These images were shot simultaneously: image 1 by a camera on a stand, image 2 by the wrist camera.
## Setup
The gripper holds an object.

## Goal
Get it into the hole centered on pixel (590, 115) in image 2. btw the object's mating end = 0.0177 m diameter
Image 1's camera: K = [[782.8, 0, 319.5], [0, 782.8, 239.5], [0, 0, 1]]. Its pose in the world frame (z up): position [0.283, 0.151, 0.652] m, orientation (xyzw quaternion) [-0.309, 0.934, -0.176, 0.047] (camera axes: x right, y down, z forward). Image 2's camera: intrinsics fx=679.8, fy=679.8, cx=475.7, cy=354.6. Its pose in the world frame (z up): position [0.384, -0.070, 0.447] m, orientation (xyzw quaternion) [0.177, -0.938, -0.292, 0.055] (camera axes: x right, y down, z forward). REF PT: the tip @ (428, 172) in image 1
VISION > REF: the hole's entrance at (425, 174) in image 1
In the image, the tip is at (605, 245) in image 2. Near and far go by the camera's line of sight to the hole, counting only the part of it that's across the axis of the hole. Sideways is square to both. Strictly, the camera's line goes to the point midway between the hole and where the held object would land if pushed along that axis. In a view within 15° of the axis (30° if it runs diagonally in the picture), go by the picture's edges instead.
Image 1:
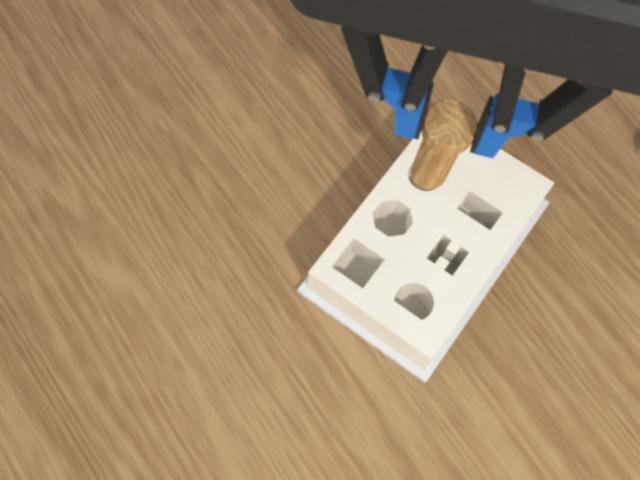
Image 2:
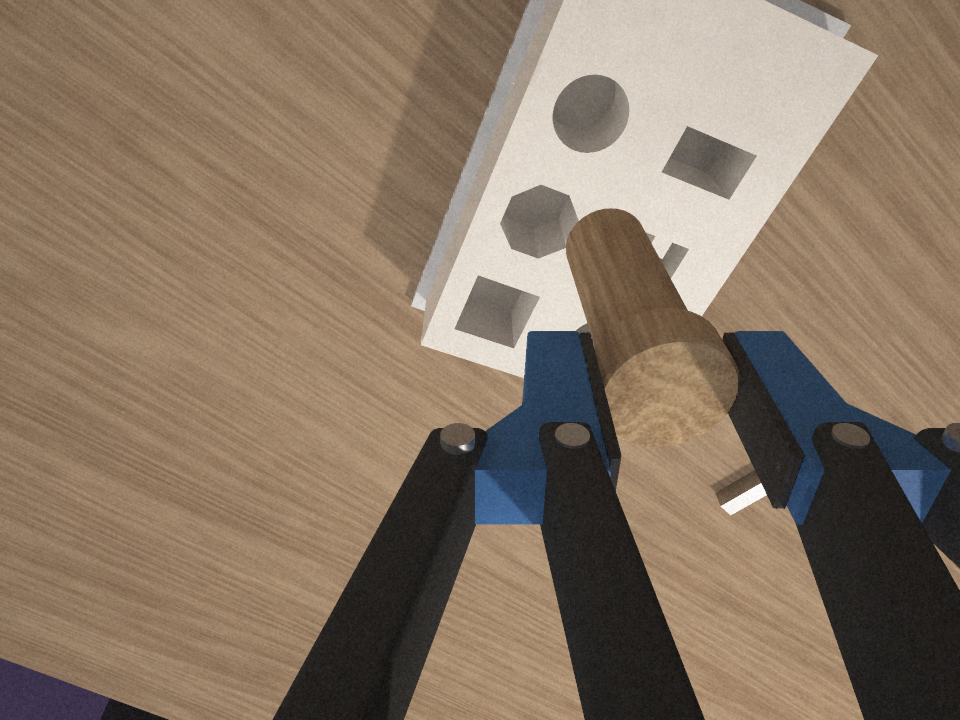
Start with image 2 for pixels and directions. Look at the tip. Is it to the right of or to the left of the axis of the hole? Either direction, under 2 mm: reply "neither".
left
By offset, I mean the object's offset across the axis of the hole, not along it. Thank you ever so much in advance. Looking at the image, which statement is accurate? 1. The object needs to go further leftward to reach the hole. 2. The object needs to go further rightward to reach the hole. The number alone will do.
2
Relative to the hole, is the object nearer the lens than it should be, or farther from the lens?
Farther
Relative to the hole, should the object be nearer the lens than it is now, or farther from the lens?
Nearer
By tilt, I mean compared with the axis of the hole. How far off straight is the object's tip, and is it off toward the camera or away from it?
3°, toward the camera
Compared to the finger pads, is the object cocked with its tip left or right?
left
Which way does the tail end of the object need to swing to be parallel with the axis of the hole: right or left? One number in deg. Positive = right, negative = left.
-1
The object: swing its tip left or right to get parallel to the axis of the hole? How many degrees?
right, 1°
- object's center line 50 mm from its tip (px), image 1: (450, 125)
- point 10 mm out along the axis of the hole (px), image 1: (428, 166)
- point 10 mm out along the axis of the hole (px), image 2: (596, 126)
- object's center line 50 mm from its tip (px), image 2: (665, 386)
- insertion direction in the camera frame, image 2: [0.00, -0.57, 0.82]
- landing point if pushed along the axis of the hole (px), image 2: (583, 183)
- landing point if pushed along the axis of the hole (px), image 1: (417, 204)
